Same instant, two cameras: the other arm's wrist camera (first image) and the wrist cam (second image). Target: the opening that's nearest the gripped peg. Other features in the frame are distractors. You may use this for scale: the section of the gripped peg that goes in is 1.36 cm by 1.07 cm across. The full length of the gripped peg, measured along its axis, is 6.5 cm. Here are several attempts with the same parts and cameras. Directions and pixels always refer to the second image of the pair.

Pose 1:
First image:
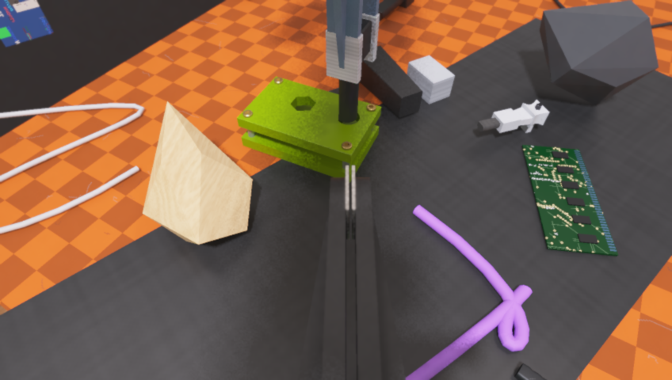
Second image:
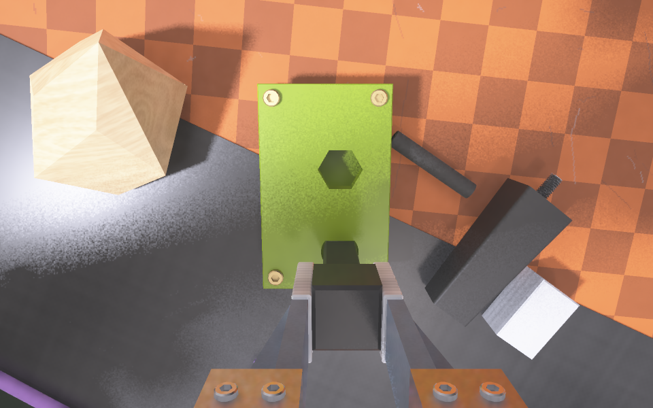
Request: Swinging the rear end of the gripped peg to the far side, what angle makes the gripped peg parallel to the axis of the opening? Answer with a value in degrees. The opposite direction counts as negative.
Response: 0
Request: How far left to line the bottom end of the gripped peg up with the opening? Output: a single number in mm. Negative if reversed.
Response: 0.1
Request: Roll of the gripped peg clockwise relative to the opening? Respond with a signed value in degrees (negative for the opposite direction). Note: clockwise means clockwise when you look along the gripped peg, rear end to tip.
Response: 0
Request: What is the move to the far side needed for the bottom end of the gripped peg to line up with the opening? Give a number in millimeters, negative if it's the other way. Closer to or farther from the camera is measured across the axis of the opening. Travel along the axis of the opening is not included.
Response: 0.8
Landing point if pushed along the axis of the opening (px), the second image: (339, 250)

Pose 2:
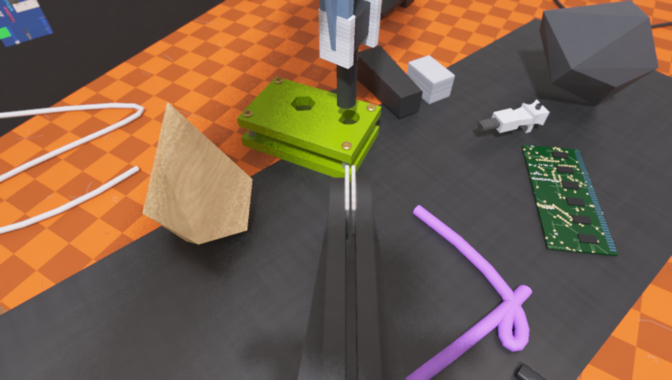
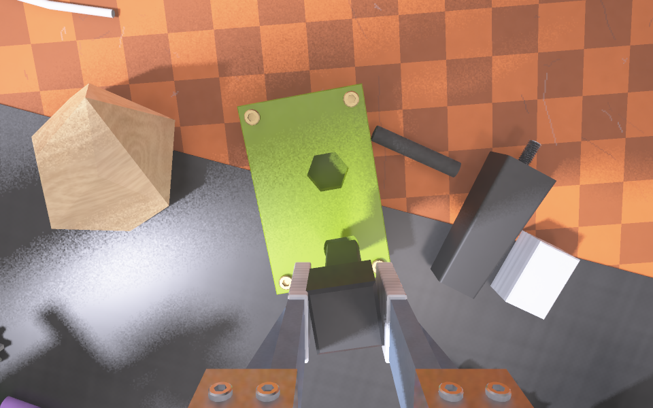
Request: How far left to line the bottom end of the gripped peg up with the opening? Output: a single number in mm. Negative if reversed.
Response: 0.4
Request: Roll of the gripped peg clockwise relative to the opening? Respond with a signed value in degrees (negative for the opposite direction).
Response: 1
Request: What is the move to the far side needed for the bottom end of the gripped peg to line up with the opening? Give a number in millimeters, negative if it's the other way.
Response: 2.4
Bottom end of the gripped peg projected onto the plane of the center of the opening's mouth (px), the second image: (341, 243)

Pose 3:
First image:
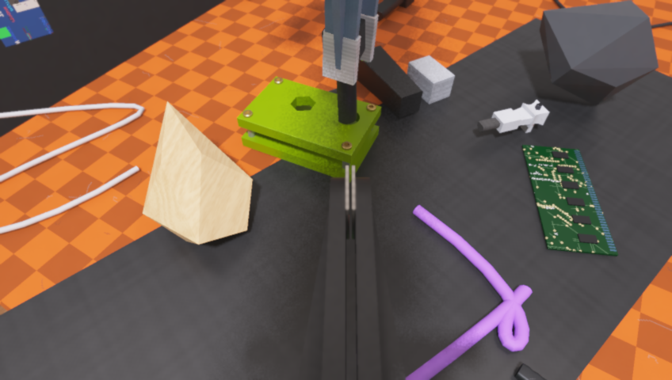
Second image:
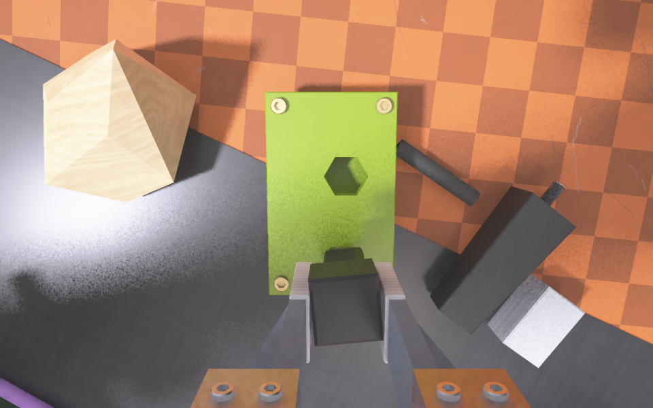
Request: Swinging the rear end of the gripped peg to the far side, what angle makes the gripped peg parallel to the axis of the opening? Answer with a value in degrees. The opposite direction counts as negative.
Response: 3
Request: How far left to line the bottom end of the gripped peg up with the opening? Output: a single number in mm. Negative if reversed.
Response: -2.2
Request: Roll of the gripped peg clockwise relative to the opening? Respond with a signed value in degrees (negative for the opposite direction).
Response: -5
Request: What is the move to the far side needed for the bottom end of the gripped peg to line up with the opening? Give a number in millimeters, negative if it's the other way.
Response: 0.5
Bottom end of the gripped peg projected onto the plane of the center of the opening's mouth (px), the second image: (340, 257)
